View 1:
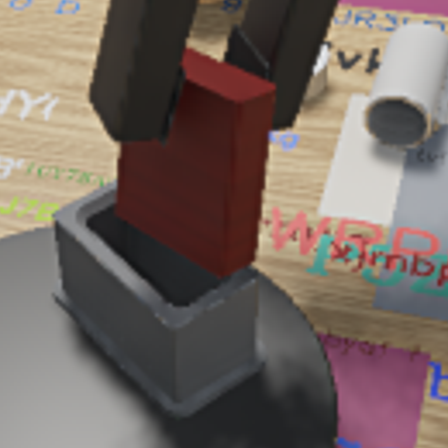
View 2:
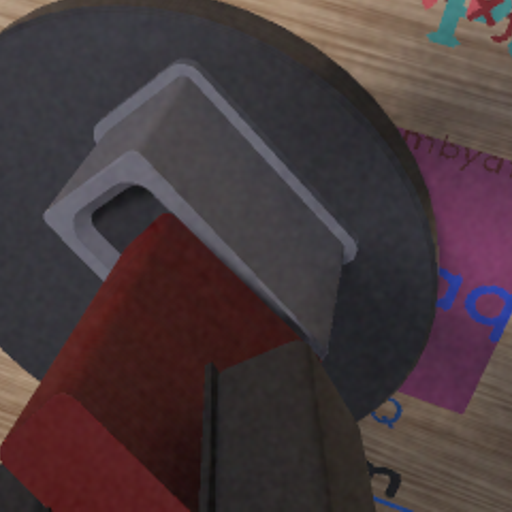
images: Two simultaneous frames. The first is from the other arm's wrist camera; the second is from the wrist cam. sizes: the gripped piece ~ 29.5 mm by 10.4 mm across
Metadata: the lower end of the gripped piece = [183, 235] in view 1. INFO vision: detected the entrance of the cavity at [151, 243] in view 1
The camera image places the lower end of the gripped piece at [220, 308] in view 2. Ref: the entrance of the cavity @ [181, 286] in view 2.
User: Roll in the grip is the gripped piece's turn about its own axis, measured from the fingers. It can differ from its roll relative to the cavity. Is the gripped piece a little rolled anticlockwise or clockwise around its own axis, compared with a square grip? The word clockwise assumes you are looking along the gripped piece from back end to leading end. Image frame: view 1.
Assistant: Anticlockwise
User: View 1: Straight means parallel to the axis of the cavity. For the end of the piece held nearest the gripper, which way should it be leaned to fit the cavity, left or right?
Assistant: left
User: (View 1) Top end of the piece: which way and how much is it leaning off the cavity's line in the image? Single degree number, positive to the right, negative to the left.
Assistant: 6°
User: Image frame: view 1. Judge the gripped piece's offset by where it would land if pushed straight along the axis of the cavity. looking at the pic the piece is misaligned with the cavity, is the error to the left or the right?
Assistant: to the right
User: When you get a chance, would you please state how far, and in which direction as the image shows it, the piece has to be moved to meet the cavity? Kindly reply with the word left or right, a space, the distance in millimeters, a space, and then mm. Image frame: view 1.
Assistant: left 6.3 mm
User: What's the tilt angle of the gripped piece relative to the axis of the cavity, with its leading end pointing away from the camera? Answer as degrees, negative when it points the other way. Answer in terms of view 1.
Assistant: -12
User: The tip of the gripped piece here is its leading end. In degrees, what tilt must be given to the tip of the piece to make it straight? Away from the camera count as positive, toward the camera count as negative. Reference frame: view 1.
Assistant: +12°
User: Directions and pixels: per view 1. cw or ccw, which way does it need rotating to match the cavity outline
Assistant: cw
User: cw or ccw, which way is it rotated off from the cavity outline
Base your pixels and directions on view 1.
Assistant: ccw
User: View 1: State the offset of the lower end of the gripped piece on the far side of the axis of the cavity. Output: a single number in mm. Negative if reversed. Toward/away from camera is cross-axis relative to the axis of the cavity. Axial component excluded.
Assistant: -0.9
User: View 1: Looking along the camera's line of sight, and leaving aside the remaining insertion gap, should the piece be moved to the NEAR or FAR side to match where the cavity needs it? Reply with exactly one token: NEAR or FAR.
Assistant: FAR
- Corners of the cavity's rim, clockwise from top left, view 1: [80, 214], [128, 188], [227, 274], [176, 304]
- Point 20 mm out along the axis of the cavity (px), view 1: [146, 164]
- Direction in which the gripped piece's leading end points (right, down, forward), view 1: [-0.03, 0.88, 0.48]
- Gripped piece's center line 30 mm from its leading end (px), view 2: [162, 491]
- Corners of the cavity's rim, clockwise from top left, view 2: [78, 226], [133, 188], [285, 346], [225, 375]
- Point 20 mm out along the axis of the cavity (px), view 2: [127, 411]
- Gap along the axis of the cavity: 2.5 mm
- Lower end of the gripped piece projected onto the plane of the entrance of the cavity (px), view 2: [225, 295]
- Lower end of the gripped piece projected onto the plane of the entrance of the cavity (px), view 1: [184, 244]
